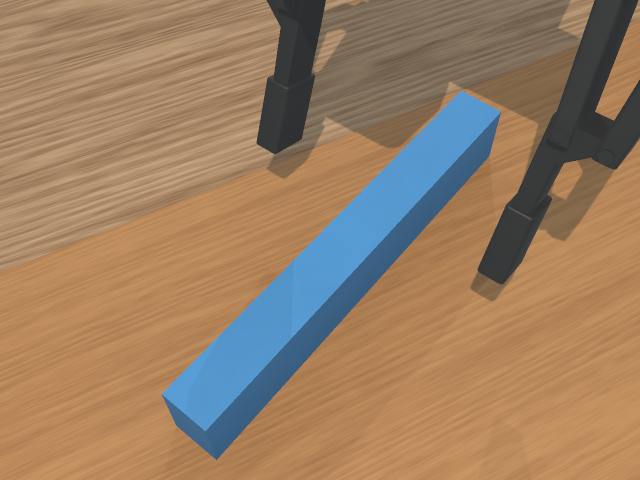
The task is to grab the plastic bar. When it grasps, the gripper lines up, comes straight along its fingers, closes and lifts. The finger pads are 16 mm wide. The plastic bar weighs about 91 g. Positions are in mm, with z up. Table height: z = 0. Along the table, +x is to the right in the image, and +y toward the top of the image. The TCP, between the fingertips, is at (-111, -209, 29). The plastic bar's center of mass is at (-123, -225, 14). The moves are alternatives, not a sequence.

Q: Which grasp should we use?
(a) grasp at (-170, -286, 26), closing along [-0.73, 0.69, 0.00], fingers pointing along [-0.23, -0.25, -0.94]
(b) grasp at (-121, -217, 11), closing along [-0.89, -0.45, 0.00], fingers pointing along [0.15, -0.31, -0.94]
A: (a)
